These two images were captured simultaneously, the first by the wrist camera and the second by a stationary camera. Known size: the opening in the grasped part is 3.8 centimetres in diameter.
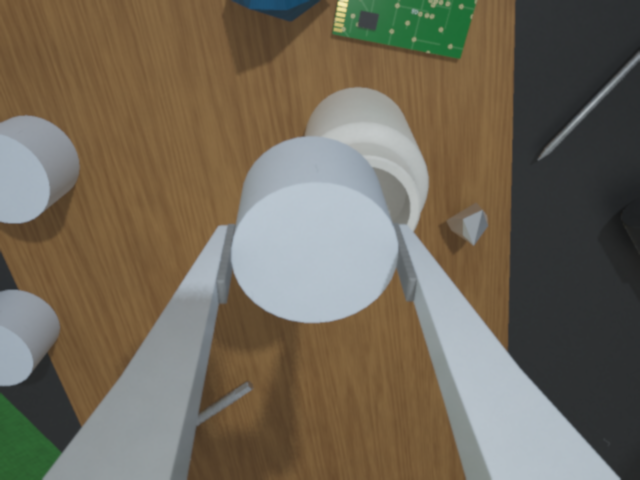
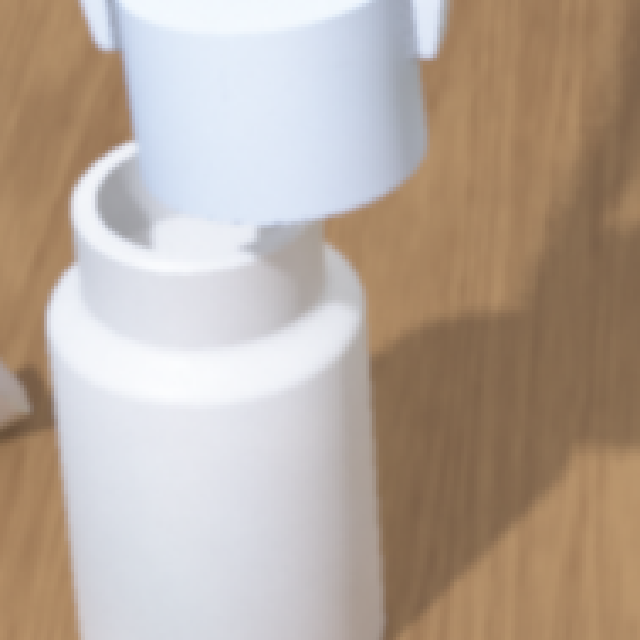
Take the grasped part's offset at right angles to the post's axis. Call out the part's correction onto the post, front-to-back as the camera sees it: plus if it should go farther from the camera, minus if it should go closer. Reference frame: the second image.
+13 mm
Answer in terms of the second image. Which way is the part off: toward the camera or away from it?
Toward the camera, 13 mm.
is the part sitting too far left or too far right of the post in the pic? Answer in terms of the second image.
too far right
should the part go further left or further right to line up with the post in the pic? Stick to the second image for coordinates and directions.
further left
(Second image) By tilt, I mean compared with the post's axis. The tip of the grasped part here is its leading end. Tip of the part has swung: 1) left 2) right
2
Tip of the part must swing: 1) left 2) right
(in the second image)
1
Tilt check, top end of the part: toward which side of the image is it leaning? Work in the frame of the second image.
Left
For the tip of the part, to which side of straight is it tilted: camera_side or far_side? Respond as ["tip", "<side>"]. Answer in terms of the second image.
["tip", "camera_side"]
